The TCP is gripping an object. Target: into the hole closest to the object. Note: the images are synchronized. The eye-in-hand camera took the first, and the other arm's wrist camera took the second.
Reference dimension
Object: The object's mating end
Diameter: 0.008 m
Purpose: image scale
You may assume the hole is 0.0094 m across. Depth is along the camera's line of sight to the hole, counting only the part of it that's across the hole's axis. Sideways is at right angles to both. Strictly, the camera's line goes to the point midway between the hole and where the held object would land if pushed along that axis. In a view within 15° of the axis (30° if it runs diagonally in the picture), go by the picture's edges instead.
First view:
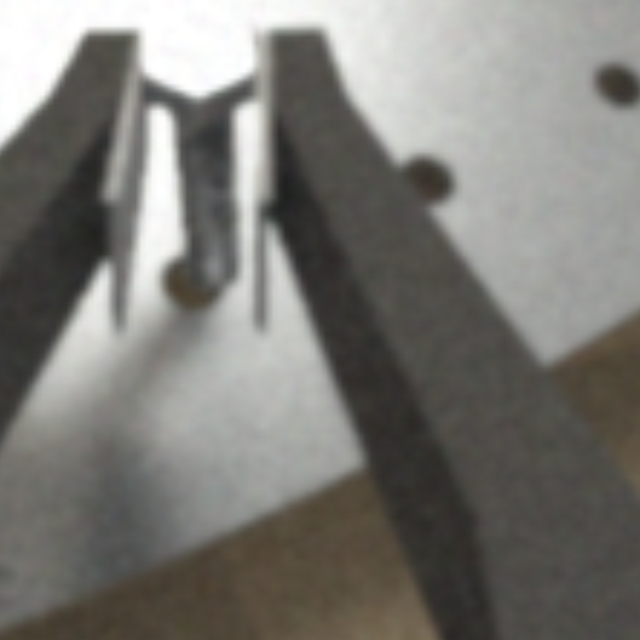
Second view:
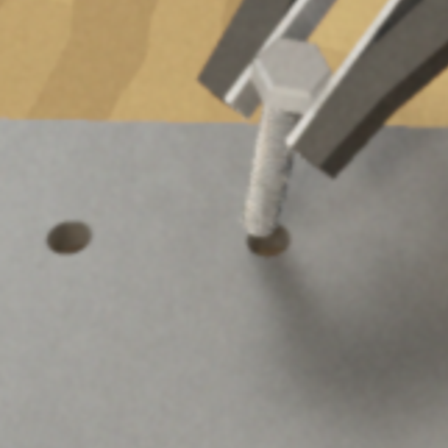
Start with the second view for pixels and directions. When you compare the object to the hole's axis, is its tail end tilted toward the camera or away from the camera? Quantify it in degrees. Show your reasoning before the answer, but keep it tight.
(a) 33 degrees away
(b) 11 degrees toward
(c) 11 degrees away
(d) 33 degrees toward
Lower end at [259, 220]
50 mm back along its center line: [290, 80]
If it were straight, that would be at [230, 43]
The difference has a component of 37.0 px toward the camera
At about 3.77 px/mm, that's 37.0 / 3.77 = 9.8 mm
Its tail end leans asin(9.8 / 50) = 11° that way, so its lower end points away from the camera
=> b
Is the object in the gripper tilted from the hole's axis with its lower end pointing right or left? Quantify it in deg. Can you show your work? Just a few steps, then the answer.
Lower end at [259, 220]
50 mm back along its center line: [290, 80]
If it were straight, that would be at [230, 43]
The difference has a component of 53.3 px right
At about 5.57 px/mm, that's 53.3 / 5.57 = 9.6 mm
Its tail end leans asin(9.6 / 50) = 11° that way, so its lower end points left
=> Left, 11 degrees
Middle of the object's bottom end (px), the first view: [214, 268]
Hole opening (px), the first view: [192, 282]
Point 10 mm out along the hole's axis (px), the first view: [210, 252]
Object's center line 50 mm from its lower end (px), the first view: [199, 71]
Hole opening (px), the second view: [268, 239]
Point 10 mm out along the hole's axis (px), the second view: [263, 208]
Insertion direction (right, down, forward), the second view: [-0.07, 0.63, 0.77]
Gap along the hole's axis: 5.1 mm
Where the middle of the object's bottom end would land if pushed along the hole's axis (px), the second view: [262, 236]
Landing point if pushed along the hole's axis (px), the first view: [204, 283]
